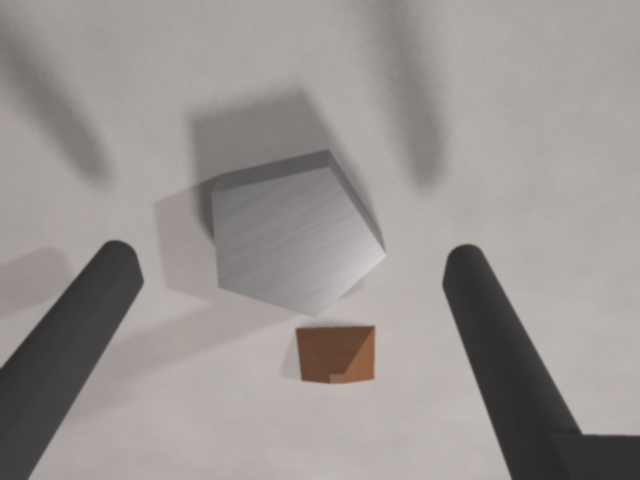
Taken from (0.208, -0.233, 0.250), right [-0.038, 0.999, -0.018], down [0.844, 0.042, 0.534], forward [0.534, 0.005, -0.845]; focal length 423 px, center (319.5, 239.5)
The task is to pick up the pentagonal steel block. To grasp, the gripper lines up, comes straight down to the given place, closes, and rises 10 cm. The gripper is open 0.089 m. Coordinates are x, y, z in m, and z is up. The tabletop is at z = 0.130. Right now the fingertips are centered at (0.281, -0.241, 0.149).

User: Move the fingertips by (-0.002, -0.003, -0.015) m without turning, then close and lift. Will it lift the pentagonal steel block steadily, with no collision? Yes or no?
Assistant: Yes
